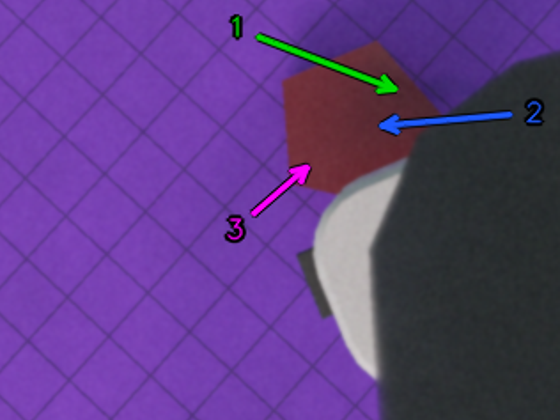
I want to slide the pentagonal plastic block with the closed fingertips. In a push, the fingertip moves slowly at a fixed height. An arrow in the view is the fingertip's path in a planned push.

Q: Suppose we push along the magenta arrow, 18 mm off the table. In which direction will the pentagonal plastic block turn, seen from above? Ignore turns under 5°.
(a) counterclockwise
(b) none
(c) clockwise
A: b
